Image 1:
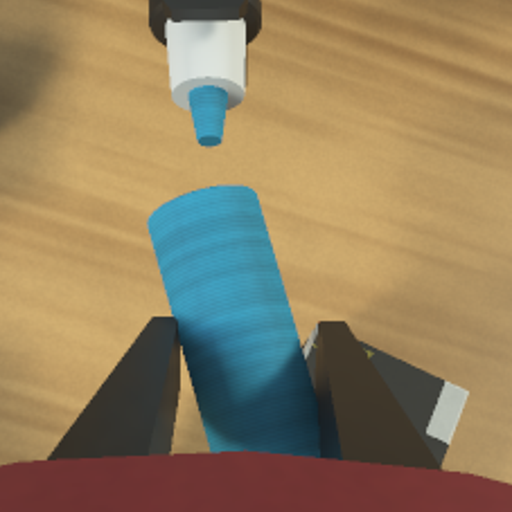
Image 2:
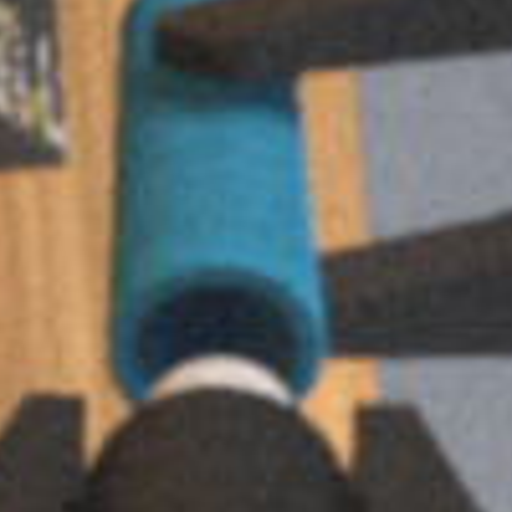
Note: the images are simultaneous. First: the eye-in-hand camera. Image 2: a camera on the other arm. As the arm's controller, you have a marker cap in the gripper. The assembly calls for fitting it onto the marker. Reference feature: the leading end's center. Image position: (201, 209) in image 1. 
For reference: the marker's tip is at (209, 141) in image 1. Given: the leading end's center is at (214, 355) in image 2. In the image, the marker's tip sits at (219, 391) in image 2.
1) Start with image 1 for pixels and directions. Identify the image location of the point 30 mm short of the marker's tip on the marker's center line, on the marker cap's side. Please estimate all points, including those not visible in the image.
(216, 339)
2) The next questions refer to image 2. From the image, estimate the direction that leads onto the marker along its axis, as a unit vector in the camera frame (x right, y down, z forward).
[-0.01, 0.47, -0.88]
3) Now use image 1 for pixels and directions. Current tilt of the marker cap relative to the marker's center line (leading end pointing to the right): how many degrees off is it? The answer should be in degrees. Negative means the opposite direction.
-14
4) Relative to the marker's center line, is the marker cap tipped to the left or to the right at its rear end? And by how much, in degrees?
14 degrees right
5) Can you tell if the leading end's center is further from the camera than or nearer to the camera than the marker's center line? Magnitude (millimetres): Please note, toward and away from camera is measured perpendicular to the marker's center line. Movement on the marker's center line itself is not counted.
0.5 mm further
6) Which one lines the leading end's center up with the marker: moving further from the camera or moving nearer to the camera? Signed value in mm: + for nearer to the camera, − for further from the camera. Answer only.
0.5
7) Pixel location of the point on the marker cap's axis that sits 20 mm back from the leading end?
(238, 338)
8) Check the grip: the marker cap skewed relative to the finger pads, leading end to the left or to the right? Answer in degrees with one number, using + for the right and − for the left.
-17
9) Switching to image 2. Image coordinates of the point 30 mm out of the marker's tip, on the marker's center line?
(223, 250)
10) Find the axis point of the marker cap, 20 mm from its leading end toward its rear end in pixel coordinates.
(210, 213)
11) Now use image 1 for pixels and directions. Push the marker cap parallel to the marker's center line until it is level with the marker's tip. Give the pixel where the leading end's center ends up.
(199, 143)
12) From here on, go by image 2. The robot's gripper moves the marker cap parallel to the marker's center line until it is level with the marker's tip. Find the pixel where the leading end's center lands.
(213, 410)
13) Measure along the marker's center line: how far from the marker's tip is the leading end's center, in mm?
10.3 mm
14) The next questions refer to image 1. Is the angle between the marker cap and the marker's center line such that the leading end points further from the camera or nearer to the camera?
nearer
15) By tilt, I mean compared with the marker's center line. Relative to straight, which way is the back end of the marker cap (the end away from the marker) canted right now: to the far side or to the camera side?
Far side
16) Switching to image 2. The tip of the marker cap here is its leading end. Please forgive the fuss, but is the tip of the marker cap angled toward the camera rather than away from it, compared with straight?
No
